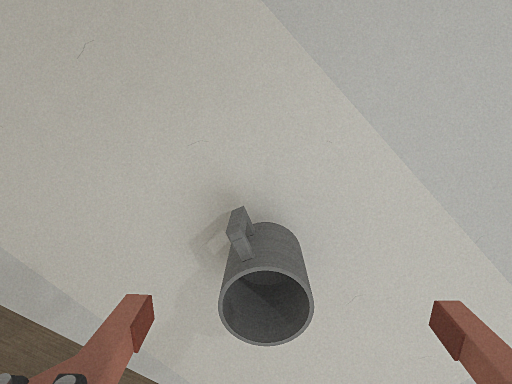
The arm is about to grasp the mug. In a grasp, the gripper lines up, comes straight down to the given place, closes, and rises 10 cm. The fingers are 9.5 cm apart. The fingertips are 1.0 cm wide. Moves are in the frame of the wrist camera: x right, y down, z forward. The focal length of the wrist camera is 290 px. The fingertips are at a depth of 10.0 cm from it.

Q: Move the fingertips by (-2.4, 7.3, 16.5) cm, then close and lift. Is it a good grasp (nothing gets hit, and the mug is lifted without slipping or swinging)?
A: No.

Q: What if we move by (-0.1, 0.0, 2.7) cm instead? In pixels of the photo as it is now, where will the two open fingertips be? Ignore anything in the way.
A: (172, 282) and (390, 286)

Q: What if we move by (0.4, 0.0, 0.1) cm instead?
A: (167, 305) and (441, 311)

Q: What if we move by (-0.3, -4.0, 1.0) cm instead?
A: (155, 191) and (407, 194)

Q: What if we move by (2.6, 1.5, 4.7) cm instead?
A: (237, 299) and (426, 303)

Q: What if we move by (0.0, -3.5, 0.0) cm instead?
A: (153, 204) and (430, 208)

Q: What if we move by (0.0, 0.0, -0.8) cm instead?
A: (145, 316) and (445, 322)
